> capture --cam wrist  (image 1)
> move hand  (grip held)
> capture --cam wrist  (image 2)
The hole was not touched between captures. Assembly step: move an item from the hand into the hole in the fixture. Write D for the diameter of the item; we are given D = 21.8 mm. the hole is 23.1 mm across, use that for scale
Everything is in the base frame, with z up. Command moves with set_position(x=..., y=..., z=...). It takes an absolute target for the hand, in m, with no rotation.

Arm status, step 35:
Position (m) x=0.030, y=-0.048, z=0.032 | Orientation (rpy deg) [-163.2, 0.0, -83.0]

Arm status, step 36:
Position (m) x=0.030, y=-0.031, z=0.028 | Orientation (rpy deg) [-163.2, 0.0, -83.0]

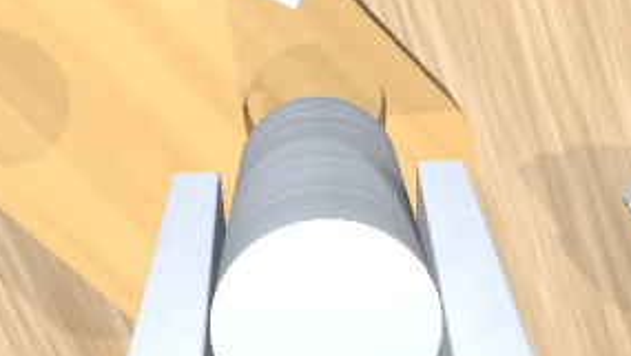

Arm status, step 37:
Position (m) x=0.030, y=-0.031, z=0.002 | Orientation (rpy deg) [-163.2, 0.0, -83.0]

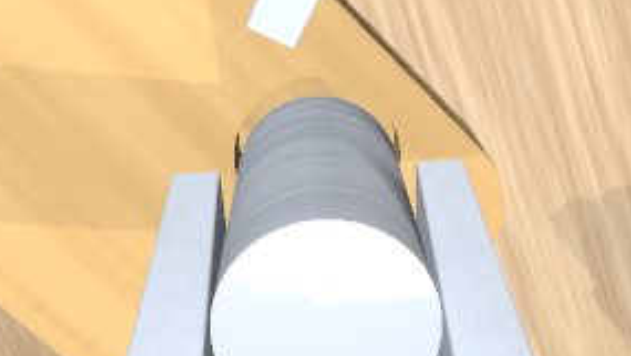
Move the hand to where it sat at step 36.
set_position(x=0.030, y=-0.031, z=0.028)
